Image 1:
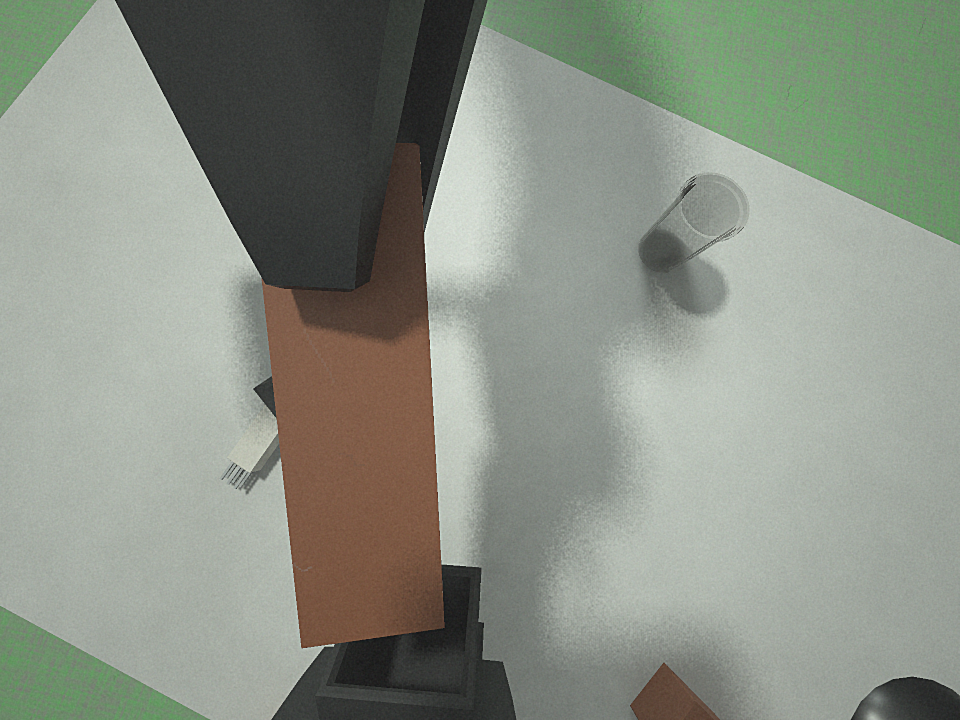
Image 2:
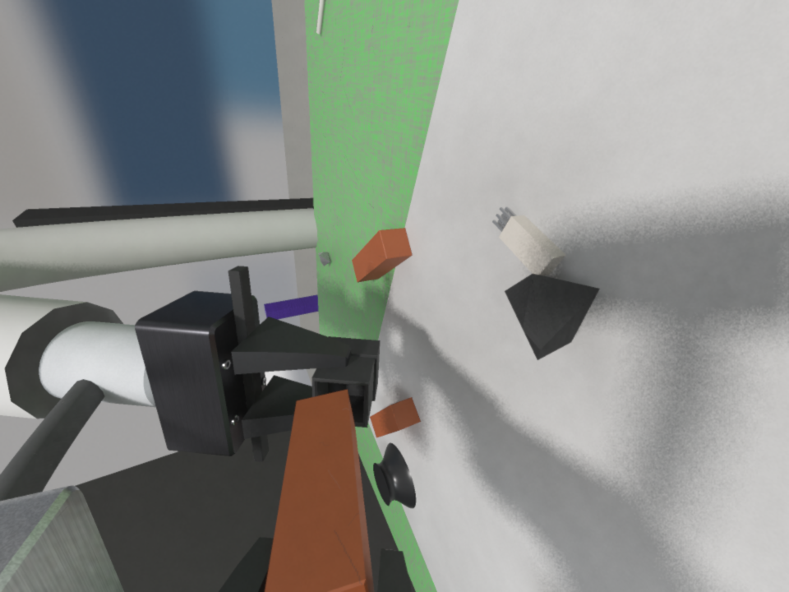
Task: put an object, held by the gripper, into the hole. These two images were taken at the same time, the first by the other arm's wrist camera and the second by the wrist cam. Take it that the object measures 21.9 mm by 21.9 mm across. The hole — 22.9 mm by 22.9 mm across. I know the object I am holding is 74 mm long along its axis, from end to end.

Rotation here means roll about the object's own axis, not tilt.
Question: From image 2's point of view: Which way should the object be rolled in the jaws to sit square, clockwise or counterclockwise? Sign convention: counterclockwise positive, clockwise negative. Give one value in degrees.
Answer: -11.4

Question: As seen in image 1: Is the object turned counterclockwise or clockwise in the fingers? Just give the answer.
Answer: counterclockwise

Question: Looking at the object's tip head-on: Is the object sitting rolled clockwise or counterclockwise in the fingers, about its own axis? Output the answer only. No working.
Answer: clockwise

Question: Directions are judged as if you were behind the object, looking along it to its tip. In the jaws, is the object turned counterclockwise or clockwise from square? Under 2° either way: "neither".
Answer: counterclockwise
